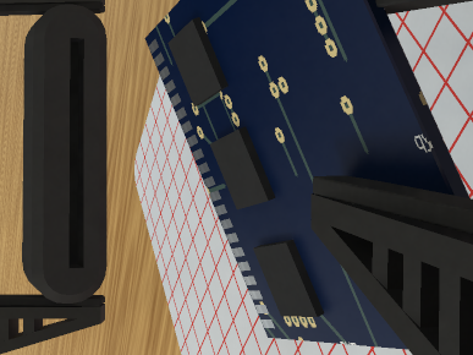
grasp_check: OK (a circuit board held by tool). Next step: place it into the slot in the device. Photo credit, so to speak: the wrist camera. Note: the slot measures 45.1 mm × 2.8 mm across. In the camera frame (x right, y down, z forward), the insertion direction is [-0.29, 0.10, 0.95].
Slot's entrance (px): (76, 151)
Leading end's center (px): (209, 182)
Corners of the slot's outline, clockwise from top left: (70, 37), (84, 38), (83, 267), (69, 268)
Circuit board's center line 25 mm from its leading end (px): (284, 153)
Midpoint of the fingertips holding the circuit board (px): (332, 97)
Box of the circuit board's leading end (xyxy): [145, 37, 276, 335]
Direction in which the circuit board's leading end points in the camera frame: [-0.29, 0.25, 0.92]
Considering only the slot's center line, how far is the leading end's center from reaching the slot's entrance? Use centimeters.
Hard to tell from nearly end-on: probably 5.30 to 7.10 cm. A look from the side would help.
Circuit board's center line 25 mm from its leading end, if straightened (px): (284, 187)
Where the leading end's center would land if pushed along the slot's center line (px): (115, 176)
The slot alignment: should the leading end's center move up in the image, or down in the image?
Up
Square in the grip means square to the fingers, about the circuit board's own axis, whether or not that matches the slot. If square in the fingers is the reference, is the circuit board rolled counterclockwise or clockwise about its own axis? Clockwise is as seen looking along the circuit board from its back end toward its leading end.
Counterclockwise
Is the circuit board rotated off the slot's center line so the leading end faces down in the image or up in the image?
Down
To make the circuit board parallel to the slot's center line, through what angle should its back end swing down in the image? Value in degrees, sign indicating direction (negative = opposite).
+9
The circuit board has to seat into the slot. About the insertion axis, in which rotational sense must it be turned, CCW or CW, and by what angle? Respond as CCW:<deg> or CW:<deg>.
CW:20
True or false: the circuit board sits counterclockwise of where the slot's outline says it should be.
True.
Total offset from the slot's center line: 0.93 cm
